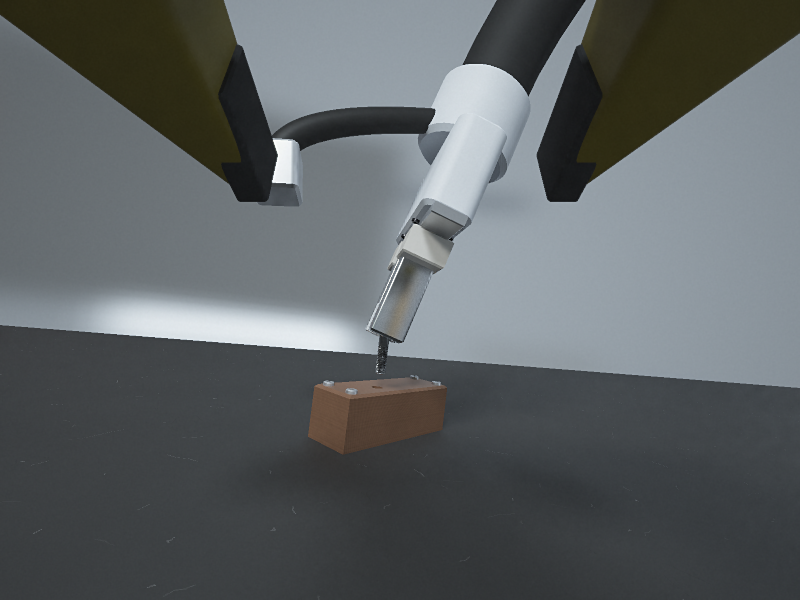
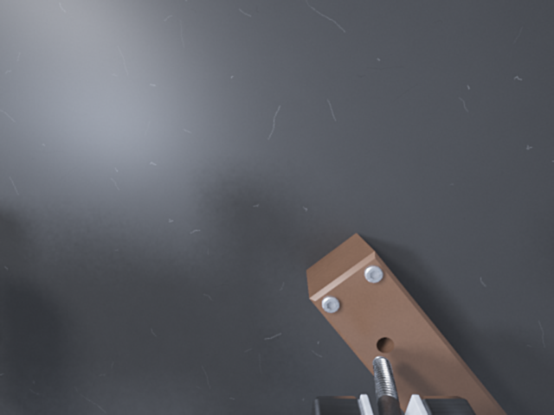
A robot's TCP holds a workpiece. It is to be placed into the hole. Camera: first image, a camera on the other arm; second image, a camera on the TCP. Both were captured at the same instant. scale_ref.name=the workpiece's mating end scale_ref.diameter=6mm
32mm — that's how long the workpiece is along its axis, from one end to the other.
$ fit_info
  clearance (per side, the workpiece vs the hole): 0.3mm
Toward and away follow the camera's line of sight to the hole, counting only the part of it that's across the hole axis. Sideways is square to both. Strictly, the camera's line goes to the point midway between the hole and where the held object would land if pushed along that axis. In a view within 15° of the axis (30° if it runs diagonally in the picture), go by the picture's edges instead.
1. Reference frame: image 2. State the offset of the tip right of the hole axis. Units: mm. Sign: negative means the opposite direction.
-4.0
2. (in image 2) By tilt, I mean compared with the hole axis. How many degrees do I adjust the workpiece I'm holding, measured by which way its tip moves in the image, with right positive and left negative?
-10°
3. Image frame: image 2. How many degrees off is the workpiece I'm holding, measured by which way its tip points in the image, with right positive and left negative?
10°
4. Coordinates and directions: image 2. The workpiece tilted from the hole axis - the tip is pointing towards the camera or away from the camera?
away
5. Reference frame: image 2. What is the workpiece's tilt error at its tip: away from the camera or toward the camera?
The tip is off by 7° away from the camera.
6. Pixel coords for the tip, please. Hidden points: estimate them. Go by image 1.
(380, 372)
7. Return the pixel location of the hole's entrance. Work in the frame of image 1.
(377, 387)
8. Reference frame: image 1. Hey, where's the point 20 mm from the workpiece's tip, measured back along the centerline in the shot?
(384, 339)
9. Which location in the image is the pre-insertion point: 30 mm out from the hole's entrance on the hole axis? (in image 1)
(383, 336)
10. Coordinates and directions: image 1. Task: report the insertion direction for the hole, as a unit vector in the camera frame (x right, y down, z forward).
[-0.12, 0.99, -0.03]
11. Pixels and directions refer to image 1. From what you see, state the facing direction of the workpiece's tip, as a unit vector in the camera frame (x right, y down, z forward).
[-0.12, 0.97, 0.19]
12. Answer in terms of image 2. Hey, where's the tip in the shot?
(381, 364)
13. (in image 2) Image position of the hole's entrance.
(385, 345)
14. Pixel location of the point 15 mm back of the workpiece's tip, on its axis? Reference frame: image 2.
(387, 400)
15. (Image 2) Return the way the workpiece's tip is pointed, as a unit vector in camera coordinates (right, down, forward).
[0.29, -0.08, 0.95]
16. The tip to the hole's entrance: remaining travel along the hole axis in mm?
9.5 mm
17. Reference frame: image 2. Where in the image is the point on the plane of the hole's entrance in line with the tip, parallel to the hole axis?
(373, 345)
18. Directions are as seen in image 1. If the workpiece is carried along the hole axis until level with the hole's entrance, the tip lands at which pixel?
(378, 389)
